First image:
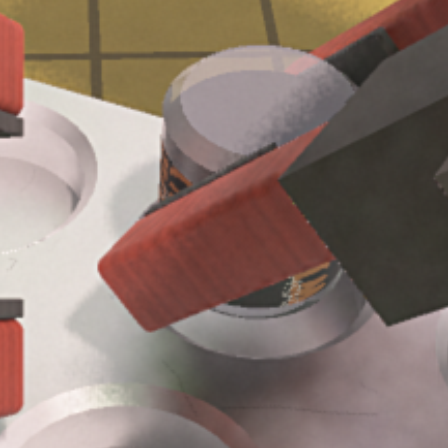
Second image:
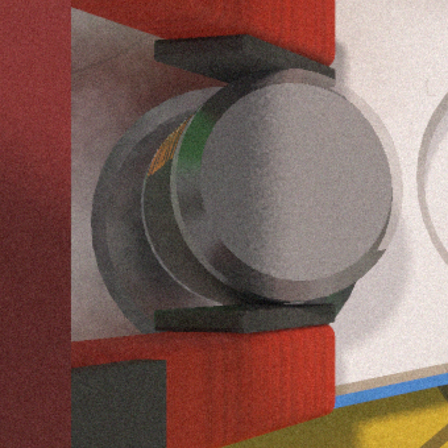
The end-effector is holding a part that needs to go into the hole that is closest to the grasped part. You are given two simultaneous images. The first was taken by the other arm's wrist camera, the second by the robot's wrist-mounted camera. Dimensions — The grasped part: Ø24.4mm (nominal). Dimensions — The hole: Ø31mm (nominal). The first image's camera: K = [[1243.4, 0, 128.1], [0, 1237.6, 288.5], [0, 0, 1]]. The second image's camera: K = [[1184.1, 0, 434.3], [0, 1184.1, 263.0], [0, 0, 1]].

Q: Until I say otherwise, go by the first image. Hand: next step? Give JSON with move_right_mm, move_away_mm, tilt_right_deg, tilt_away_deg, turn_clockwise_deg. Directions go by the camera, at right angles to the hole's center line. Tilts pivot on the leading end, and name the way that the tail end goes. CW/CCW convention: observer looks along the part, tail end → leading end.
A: {"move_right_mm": 0.9, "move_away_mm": 1.8, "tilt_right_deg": 0, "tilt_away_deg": 2, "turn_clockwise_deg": 0}
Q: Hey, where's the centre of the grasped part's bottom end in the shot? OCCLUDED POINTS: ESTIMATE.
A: (249, 258)
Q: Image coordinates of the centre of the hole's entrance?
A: (255, 259)
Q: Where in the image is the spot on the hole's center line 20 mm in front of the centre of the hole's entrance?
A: (269, 145)
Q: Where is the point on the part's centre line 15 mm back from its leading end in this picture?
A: (259, 175)
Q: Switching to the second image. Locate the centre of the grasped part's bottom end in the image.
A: (239, 208)
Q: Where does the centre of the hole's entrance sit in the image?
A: (235, 225)
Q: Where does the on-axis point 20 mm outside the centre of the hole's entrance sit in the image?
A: (278, 213)
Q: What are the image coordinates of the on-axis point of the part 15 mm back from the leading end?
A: (269, 194)
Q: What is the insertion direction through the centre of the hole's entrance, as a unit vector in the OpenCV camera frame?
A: [-0.39, 0.04, 0.92]
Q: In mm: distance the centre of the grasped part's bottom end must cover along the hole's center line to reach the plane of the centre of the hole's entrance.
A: 1.9 mm
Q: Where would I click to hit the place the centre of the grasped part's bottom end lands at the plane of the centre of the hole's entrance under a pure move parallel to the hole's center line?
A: (235, 209)
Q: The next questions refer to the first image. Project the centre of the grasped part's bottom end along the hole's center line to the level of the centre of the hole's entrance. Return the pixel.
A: (247, 268)
